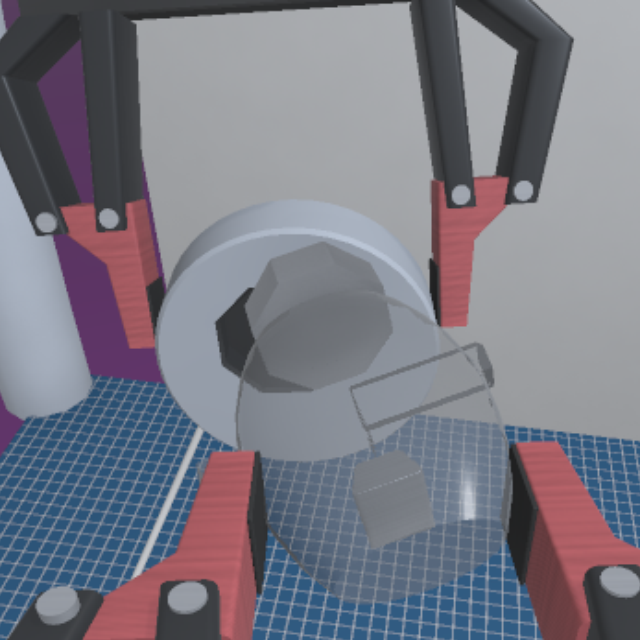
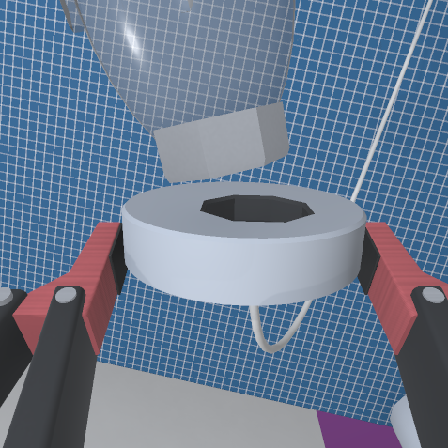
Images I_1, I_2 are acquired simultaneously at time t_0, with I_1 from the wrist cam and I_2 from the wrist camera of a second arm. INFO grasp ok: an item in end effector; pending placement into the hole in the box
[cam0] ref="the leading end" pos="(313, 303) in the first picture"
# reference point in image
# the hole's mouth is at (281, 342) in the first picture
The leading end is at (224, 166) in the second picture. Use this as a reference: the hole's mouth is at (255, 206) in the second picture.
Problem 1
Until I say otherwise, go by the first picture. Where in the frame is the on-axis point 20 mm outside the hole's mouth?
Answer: (278, 391)
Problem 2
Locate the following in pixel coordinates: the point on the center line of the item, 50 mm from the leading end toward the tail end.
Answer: (375, 453)
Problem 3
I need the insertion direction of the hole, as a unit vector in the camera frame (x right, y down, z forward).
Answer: [-0.03, -0.67, 0.74]
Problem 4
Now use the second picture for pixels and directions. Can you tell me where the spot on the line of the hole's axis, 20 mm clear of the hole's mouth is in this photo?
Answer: (258, 137)
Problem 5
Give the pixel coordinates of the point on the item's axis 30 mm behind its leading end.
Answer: (195, 27)
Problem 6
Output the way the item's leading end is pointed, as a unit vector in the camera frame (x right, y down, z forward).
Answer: [0.21, 0.94, 0.27]
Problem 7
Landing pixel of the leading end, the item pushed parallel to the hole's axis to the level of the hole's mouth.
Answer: (223, 225)
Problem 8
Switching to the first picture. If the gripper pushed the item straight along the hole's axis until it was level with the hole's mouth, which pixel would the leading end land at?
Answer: (313, 270)
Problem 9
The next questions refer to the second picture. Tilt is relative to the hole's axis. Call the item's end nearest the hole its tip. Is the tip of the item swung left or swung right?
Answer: It's swung right.
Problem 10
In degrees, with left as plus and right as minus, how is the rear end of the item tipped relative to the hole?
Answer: +13°
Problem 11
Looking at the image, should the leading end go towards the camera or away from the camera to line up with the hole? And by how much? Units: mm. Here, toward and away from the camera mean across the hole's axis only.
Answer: away, 20.1 mm
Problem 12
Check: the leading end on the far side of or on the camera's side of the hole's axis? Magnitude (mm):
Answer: camera's side, 20.1 mm
